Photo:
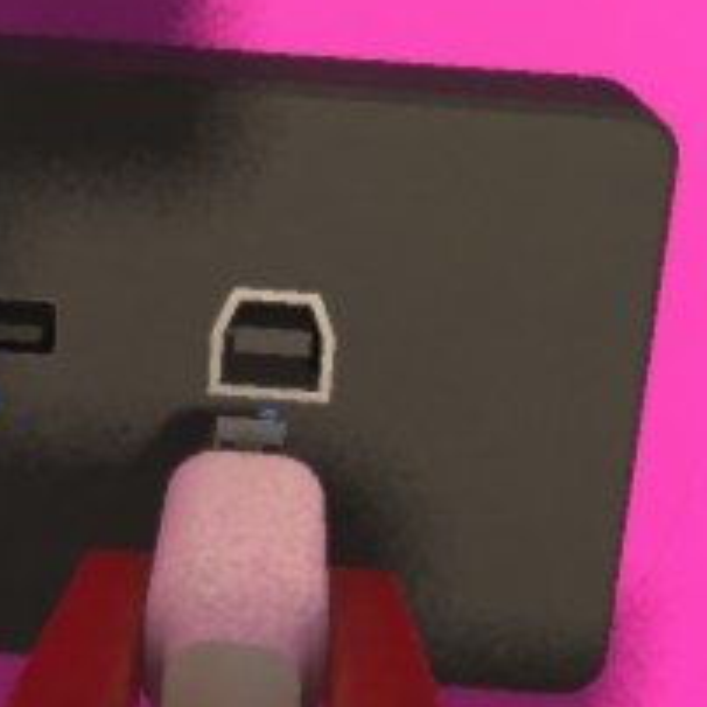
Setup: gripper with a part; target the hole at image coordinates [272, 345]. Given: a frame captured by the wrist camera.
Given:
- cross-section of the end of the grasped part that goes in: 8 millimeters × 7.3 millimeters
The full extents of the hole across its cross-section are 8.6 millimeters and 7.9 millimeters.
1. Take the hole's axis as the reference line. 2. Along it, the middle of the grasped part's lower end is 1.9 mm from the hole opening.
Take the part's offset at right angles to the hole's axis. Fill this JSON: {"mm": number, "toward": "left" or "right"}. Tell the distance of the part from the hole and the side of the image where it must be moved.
{"mm": 1.5, "toward": "right"}

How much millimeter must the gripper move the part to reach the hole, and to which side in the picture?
1.5 mm to the right

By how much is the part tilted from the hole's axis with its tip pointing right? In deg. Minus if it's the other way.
0

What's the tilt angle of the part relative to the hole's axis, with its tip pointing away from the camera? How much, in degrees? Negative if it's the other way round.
0

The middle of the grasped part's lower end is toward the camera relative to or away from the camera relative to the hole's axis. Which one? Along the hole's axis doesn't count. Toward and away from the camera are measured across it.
Away

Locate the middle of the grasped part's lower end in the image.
x=248, y=457

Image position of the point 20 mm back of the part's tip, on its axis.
x=239, y=578

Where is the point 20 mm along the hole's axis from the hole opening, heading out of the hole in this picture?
x=268, y=446

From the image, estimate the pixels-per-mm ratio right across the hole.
11.9

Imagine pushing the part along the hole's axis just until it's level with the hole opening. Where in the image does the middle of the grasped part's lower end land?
x=249, y=448

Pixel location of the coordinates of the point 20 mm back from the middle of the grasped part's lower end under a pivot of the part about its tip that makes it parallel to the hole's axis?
x=239, y=579

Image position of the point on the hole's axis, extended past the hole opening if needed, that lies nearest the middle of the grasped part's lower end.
x=272, y=353
